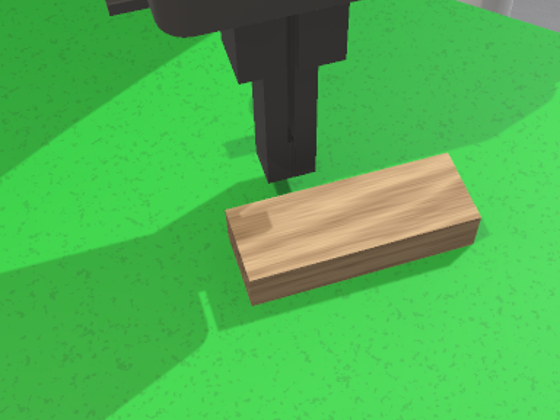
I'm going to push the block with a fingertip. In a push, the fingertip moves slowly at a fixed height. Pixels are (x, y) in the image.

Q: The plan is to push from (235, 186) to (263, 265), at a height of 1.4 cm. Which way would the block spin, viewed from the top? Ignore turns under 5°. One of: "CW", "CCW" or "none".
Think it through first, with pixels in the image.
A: In the image, it goes mostly down.
The center of mass is at (352, 227).
The push's line passes left of the center of mass.
Pushing down, left of the center of mass, turns it counterclockwise.
Answer: CCW
